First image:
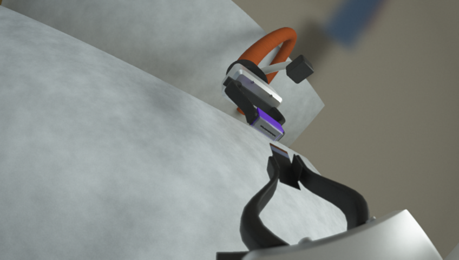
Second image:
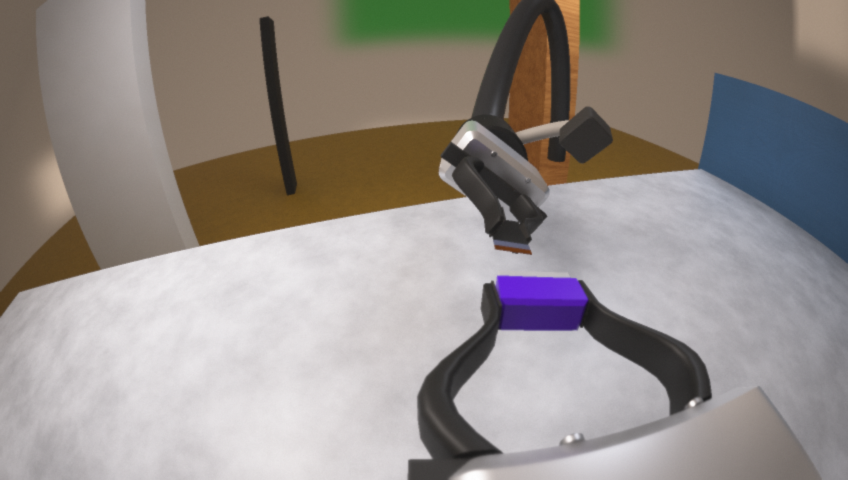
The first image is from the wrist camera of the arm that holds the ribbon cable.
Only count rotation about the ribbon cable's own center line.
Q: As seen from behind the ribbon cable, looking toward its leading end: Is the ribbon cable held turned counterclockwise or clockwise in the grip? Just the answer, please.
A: Clockwise
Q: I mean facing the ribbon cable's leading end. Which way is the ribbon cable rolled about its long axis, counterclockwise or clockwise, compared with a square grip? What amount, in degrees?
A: 28 degrees counterclockwise
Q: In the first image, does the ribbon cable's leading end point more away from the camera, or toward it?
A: Away
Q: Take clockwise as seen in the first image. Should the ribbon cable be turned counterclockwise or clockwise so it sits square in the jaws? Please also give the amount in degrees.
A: 28 degrees counterclockwise
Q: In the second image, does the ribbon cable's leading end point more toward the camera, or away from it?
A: Toward
